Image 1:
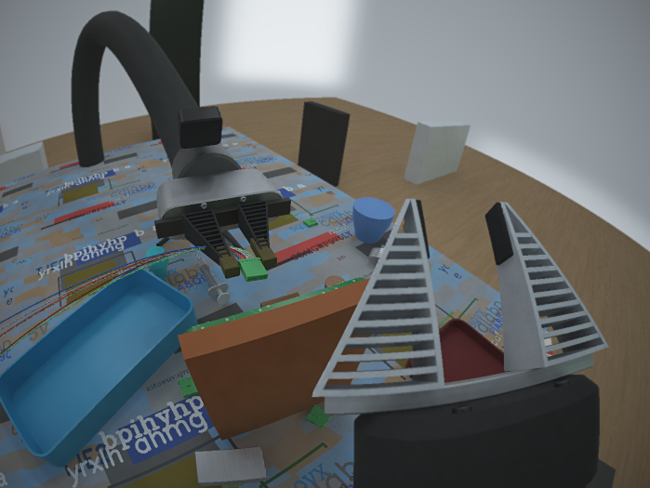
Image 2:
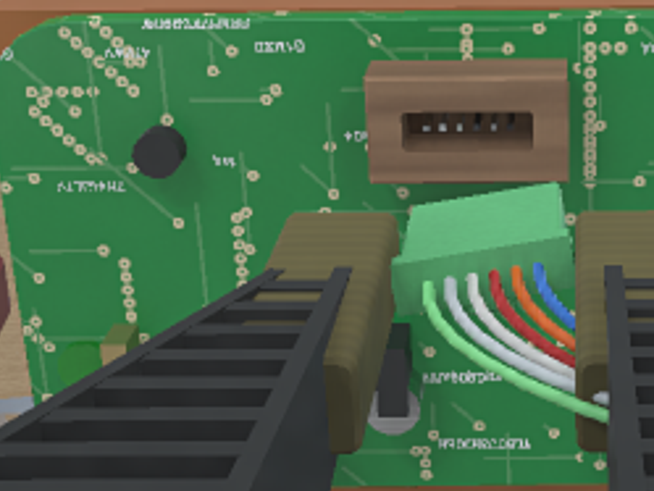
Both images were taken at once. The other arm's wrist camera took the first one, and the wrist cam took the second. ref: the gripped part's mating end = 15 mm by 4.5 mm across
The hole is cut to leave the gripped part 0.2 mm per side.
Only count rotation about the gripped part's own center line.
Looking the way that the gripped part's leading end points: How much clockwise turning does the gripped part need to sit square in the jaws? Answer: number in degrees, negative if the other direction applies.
9.3
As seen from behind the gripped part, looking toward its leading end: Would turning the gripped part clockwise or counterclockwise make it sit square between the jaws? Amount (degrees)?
Clockwise, 9.3°
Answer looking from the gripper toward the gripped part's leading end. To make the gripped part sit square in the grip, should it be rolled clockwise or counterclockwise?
Clockwise
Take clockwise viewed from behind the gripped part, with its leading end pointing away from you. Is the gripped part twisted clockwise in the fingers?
No
